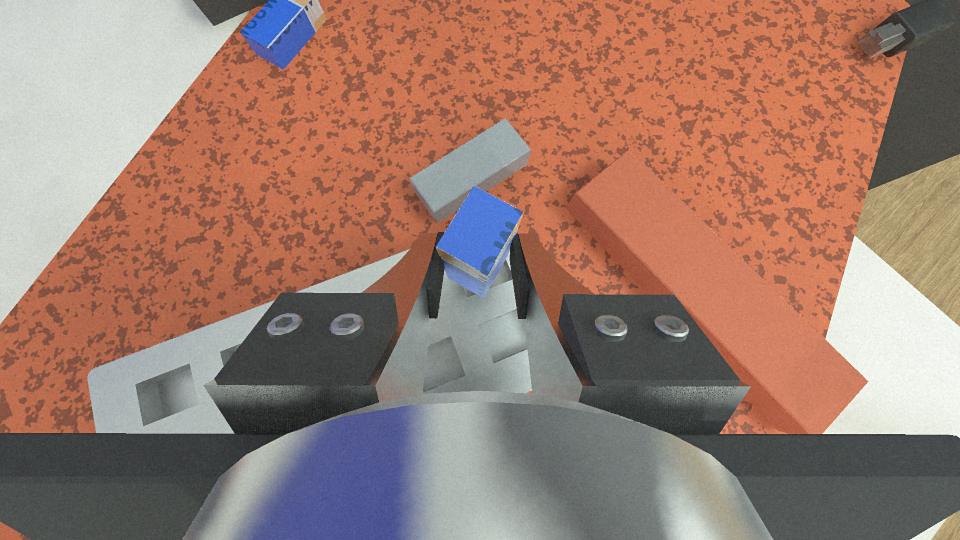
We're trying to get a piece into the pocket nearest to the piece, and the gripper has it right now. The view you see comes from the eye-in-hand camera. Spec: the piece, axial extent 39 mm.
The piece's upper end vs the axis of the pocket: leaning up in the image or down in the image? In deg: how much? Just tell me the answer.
0 degrees

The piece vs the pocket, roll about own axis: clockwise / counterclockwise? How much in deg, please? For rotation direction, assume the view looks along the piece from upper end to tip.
Counterclockwise, 38 degrees

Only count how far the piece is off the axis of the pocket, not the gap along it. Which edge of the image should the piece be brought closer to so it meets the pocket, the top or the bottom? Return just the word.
top

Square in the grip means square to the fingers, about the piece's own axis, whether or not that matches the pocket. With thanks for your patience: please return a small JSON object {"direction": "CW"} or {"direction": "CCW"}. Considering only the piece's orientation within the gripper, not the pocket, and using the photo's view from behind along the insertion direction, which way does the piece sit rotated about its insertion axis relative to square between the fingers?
{"direction": "CW"}

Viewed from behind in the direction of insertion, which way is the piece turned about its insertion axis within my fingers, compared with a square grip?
Clockwise

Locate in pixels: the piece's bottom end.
(478, 265)

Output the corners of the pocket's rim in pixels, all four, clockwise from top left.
(453, 261), (499, 243), (514, 278), (467, 297)

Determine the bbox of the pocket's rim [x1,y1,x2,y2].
[453, 243, 514, 297]

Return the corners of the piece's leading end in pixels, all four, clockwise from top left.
(474, 234), (509, 253), (483, 298), (448, 278)

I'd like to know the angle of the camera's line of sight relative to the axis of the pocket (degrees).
12 degrees

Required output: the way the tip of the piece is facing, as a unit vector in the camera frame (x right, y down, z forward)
[-0.01, 0.21, 0.98]

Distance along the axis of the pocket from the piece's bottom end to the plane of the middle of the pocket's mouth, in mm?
Can't tell exactly from nearly end-on: about 0 to 15 mm. A side view would help.

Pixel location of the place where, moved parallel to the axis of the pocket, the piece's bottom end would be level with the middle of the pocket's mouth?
(478, 272)

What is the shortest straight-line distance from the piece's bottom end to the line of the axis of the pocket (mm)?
2.0 mm
